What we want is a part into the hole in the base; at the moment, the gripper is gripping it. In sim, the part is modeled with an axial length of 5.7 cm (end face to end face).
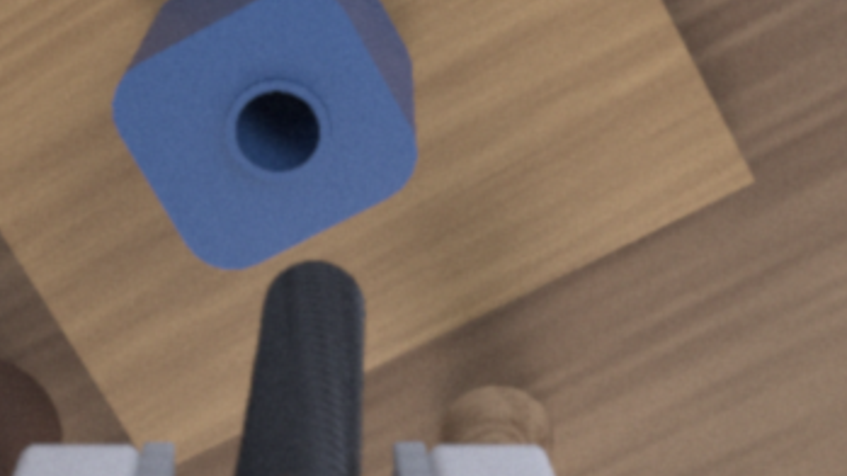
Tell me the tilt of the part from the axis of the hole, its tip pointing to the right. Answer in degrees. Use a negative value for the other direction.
0.0
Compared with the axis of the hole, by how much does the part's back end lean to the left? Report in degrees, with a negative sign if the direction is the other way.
0.0
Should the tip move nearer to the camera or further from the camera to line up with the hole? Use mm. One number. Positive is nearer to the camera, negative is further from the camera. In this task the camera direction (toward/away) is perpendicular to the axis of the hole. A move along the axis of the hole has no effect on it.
-4.5
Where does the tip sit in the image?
[314, 305]
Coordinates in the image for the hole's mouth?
[277, 131]
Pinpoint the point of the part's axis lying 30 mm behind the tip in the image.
[300, 454]
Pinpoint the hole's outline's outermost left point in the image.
[235, 125]
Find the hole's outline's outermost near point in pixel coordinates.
[283, 90]
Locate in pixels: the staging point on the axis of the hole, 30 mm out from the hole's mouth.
[262, 207]
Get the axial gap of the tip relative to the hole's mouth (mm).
66.9 mm
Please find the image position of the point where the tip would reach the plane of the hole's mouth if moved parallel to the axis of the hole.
[334, 107]
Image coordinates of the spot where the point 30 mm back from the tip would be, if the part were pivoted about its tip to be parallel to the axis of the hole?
[300, 454]
